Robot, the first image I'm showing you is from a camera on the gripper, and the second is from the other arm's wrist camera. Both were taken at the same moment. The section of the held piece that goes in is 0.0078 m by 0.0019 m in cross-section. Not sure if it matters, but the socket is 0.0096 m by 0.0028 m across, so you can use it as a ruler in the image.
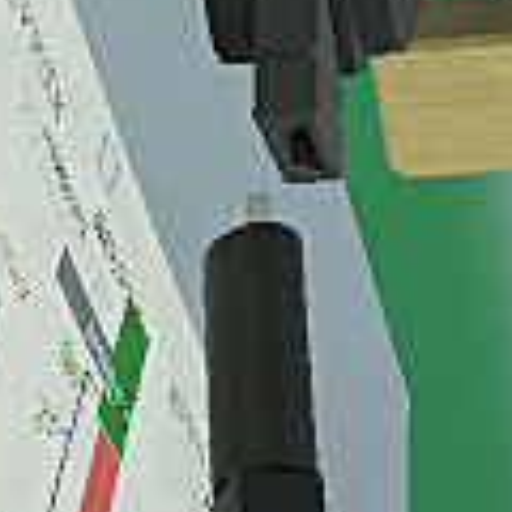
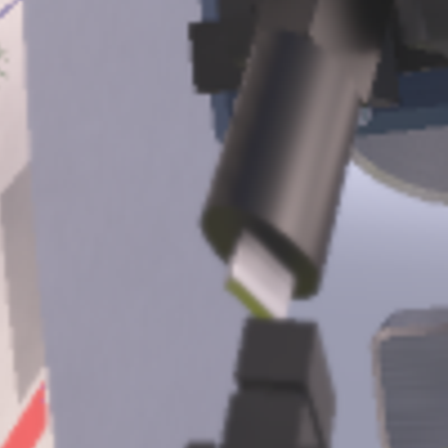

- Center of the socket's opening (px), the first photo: [300, 152]
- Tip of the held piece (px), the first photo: [250, 208]
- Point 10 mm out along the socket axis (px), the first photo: [300, 253]
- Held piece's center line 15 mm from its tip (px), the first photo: [257, 365]
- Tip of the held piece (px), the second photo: [248, 300]
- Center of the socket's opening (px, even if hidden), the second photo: [293, 356]
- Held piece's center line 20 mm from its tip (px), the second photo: [295, 125]
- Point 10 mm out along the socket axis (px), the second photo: [309, 258]
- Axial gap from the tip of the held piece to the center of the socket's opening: 5.3 mm
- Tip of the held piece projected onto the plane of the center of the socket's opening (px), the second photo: [238, 353]
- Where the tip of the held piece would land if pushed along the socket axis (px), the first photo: [250, 156]
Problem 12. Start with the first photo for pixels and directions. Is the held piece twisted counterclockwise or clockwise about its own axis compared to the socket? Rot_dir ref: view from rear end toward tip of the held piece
Clockwise
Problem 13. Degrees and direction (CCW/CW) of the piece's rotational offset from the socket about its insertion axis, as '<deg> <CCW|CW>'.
26.2 CW
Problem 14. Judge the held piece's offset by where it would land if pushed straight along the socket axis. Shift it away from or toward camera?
Toward
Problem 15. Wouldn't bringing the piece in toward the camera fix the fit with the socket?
Yes
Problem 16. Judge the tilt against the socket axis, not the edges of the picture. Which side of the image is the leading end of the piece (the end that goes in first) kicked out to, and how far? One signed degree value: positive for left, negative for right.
2.5°
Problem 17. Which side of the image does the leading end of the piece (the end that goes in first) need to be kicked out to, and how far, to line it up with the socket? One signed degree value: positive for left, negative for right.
-2.5°
